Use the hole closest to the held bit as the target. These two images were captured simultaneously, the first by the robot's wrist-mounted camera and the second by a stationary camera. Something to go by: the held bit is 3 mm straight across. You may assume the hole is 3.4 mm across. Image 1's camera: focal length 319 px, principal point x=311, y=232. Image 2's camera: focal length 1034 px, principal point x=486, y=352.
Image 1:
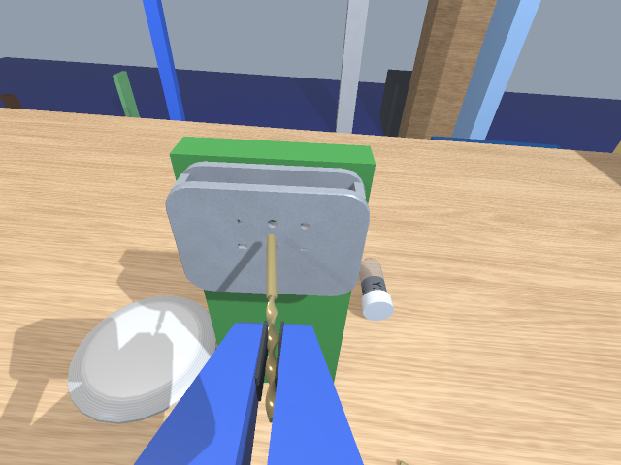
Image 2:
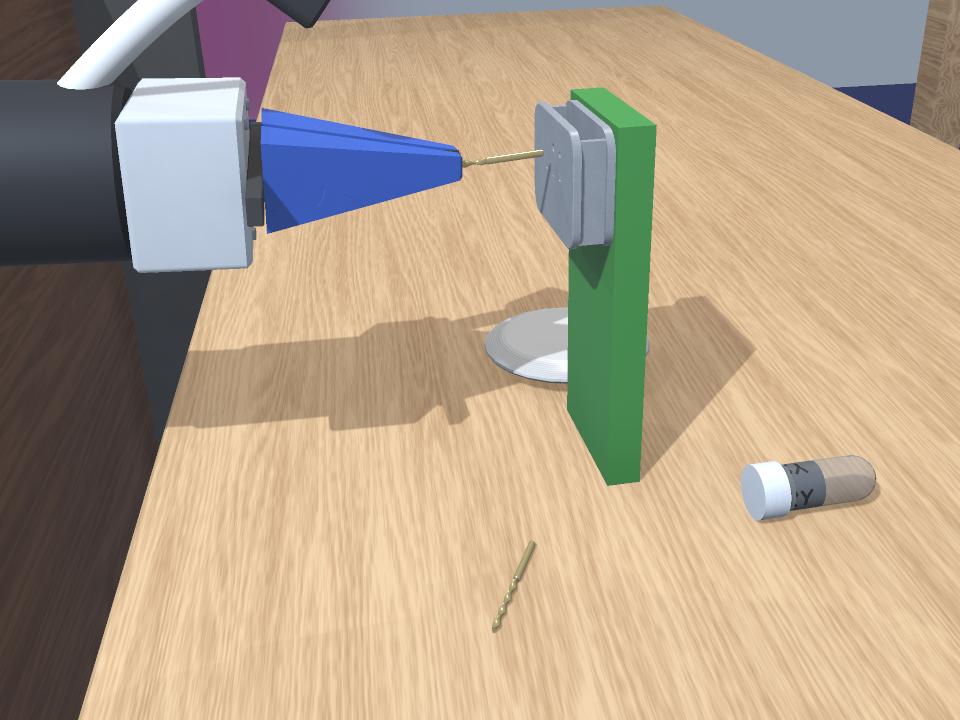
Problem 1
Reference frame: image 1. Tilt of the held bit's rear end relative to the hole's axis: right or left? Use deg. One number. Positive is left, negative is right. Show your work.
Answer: Leading end at x=271, y=237
50 mm back along its center line: x=272, y=388
If it were straight, that would be at x=244, y=385
The difference has a component of 28.2 px right
At about 4.61 px/mm, that's 28.2 / 4.61 = 6.1 mm
Its rear end leans asin(6.1 / 50) = 7° that way, so its leading end points left
Answer: -7

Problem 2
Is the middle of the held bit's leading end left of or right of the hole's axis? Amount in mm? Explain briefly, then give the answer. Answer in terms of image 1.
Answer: Leading end at x=271, y=237, hole at x=272, y=223
Gap along the axis ≈ 4.7 mm
Pushed straight in, it lands at x=272, y=228
Its miss has a component of 1.1 px right
Scale that way ≈ 2.91 px/mm
Offset = 1.1 / 2.91 = 0.4 mm
Answer: Right, 0.4 mm

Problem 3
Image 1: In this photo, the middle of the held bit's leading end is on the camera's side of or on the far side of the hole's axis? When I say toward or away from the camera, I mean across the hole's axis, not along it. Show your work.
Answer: Image 1: leading end at x=271, y=237, hole at x=272, y=223
Image 2: leading end at x=542, y=152, hole at x=553, y=147
Let g be the gap along the axis, d the offset away from image 1's camera, and s the offset to the right in image 1
s ≈ 0.4 mm
In image 1 it looks 4.5 mm out along the axis: 0.62 g + 0.78 d = 4.5
In image 2 it looks 4.7 mm out along the axis: 0.97 g + 0.1 d - 0.21 s = 4.7
Solving: g = 4.7 mm, d = 2.0 mm
Answer: Far side
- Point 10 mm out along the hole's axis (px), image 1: x=269, y=242
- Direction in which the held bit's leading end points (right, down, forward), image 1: [-0.10, -0.66, 0.75]
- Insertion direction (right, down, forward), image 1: [0.02, -0.63, 0.78]
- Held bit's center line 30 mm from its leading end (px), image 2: x=475, y=162
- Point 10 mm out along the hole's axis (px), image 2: x=530, y=149
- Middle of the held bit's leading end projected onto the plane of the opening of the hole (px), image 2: x=553, y=152
